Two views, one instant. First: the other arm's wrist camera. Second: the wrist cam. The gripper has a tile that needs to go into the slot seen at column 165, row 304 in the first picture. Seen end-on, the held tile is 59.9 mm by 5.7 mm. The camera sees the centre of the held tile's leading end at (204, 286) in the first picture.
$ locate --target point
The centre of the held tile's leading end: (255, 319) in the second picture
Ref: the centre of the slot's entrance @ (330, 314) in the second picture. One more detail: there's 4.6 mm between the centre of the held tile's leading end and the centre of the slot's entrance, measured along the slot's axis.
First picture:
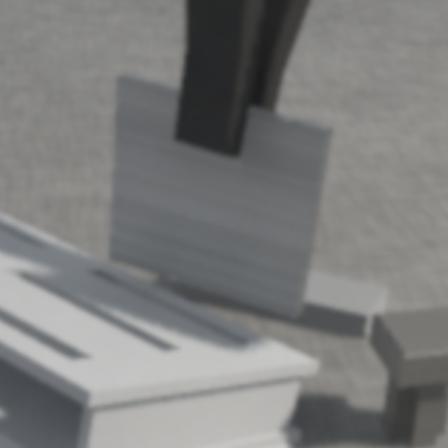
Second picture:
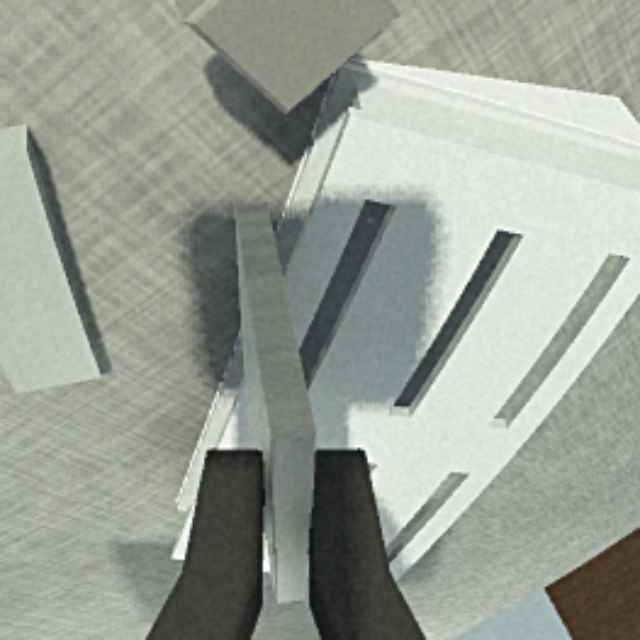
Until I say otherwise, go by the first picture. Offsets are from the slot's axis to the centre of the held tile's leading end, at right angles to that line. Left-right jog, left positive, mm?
9.5 mm
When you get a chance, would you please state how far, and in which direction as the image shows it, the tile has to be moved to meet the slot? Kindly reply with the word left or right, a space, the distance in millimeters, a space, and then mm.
left 9.5 mm
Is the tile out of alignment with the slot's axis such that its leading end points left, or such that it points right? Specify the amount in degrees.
Right, 5°
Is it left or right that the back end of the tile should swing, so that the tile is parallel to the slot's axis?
Right
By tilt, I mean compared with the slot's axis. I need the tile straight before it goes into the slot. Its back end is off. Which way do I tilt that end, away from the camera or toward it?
Away from the camera.
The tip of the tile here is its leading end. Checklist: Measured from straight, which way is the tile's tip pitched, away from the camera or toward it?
The tip is pitched 7° away from the camera.
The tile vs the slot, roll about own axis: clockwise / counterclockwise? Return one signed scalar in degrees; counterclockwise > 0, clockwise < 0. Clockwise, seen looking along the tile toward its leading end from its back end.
16
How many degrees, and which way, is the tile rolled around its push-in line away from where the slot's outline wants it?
16° counterclockwise.
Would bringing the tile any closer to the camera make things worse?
No
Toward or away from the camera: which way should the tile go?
Toward the camera
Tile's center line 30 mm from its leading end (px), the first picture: (215, 178)
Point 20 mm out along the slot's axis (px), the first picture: (178, 231)
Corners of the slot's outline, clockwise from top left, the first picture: (84, 269), (100, 269), (254, 342), (239, 343)
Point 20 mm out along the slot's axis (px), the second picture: (335, 387)
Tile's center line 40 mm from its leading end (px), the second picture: (283, 490)
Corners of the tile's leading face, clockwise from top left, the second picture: (234, 204), (267, 201), (270, 404), (246, 407)
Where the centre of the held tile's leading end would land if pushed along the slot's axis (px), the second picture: (255, 303)
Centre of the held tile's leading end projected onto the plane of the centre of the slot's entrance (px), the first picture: (200, 301)
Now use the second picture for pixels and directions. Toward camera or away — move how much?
3.5 mm away from the camera.
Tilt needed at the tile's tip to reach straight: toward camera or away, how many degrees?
Away, 2°
